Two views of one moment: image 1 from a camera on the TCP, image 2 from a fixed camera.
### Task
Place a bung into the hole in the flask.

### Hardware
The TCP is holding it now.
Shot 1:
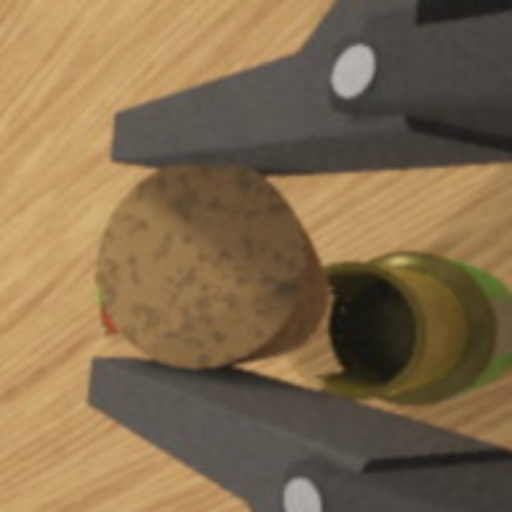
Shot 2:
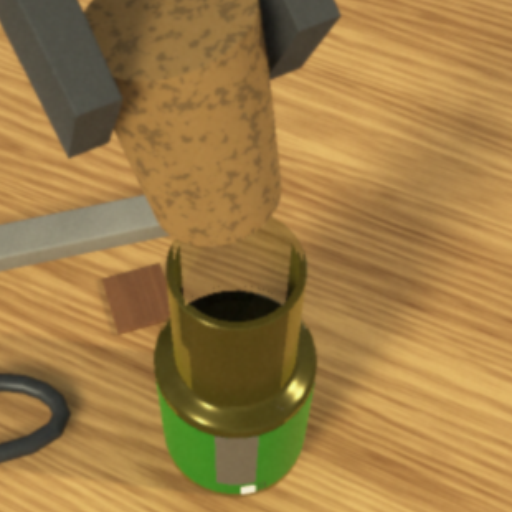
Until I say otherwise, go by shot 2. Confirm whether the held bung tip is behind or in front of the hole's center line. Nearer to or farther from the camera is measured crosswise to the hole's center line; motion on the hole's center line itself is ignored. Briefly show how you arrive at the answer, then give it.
Shot 2: tip at [216, 194], hole at [236, 266]
Shot 1: tip at [259, 293], hole at [348, 330]
Let g be the gap along the axis, d the offset away from shot 2's camera, and s the offset to the right in shot 2
s ≈ -4.2 mm
In shot 2 it looks 13.9 mm out along the axis: 0.5 g + 0.87 d + 0.02 s = 13.9
In shot 1 it looks 15.6 mm out along the axis: 0.3 g - 0.75 d + 0.59 s = 15.6
Solving: g = 41.2 mm, d = -7.6 mm
=> In front

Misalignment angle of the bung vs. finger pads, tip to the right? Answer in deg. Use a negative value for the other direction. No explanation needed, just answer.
+7

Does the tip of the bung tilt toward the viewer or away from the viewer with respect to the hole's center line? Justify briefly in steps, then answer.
Tip at [216, 194]
30 mm back along its center line: [184, 82]
If it were straight, that would be at [215, 96]
The difference has a component of 16.8 px away from the viewer
At about 4.5 px/mm, that's 16.8 / 4.5 = 3.7 mm
Its tail end leans asin(3.7 / 30) = 7° that way, so its tip points toward the viewer
=> Toward

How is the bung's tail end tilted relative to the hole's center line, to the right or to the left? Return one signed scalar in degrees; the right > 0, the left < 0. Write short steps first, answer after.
Tip at [216, 194]
30 mm back along its center line: [184, 82]
If it were straight, that would be at [215, 96]
The difference has a component of 30.8 px to the left
At about 5.81 px/mm, that's 30.8 / 5.81 = 5.3 mm
Its tail end leans asin(5.3 / 30) = 10° that way, so its tip points to the right
=> -10

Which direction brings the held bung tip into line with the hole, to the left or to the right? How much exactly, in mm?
Right, 4.2 mm
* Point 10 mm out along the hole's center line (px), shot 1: [334, 331]
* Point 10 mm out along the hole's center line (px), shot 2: [236, 244]
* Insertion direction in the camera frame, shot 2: [0.06, 0.52, 0.85]
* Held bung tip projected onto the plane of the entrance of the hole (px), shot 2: [218, 295]
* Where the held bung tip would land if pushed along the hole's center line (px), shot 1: [331, 298]

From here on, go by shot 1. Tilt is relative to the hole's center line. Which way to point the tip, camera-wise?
Toward the camera.

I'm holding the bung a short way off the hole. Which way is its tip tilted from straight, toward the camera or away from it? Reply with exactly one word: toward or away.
away

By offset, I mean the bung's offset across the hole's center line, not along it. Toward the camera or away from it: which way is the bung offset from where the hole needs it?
Away

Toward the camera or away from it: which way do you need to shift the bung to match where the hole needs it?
Toward

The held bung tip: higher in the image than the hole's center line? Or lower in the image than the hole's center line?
Higher

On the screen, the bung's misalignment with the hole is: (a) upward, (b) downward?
(a) upward
